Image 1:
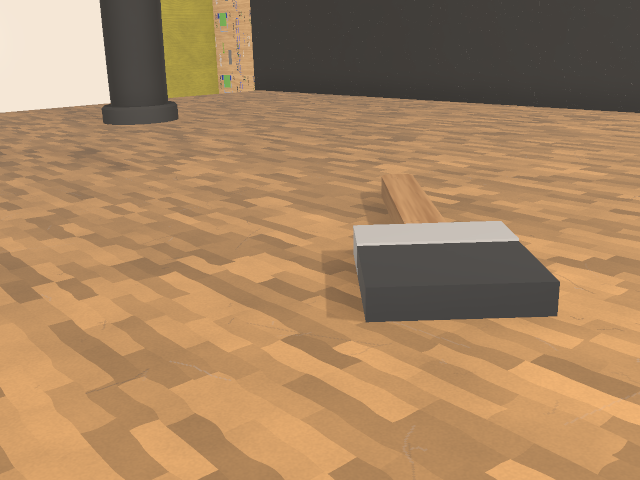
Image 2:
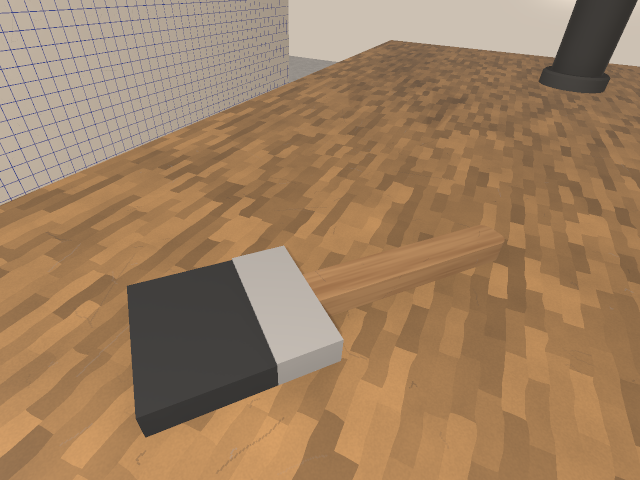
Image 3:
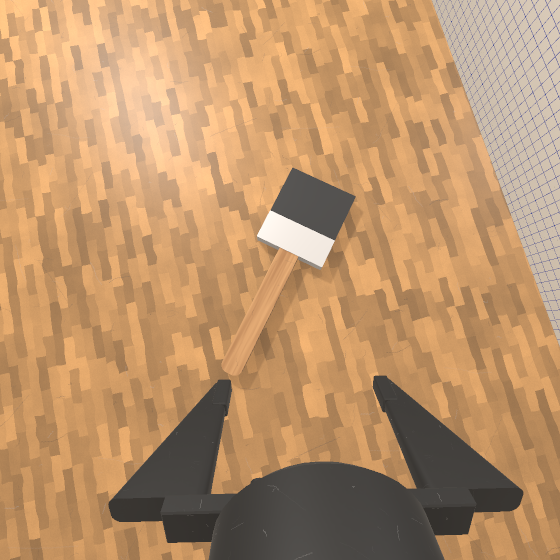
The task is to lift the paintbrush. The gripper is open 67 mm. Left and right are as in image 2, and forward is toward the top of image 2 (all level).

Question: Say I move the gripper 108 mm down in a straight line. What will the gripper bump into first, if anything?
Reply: Nothing
